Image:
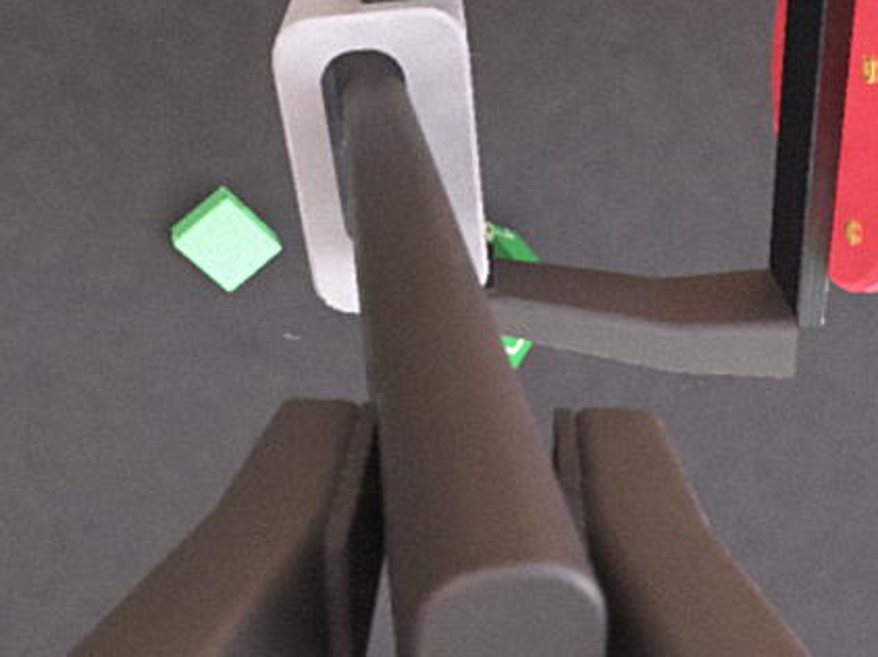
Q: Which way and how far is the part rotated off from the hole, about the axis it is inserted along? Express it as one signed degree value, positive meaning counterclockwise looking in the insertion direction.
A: -4°
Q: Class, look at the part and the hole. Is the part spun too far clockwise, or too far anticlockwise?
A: clockwise
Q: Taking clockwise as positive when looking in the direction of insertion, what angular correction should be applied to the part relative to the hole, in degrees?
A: -4°
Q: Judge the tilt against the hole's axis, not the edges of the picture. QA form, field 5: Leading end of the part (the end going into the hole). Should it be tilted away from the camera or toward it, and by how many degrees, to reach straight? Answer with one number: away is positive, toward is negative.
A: -9°
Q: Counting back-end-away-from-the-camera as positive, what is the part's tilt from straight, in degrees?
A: -9 degrees
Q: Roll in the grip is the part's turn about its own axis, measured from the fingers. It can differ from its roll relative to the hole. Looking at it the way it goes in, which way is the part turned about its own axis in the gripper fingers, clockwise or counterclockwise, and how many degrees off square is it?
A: 2° counterclockwise
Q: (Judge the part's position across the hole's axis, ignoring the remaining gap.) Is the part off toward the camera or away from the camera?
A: away from the camera
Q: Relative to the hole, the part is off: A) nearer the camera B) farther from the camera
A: B
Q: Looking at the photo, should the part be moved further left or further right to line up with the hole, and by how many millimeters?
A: Further left, 1.5 mm
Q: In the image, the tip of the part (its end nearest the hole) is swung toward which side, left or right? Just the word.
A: left
